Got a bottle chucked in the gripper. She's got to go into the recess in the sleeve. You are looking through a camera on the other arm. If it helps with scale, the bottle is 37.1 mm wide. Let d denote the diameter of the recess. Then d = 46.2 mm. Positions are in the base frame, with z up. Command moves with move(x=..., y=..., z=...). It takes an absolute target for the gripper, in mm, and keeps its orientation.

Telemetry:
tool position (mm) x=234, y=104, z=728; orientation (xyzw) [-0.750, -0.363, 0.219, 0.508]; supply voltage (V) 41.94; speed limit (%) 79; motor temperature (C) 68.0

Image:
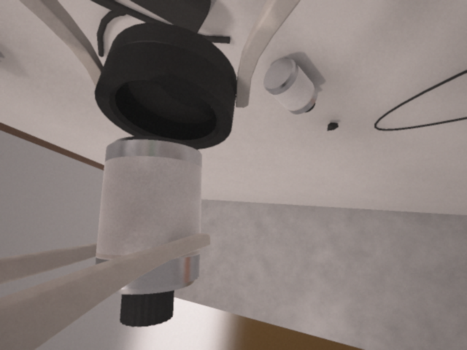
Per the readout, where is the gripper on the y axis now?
104
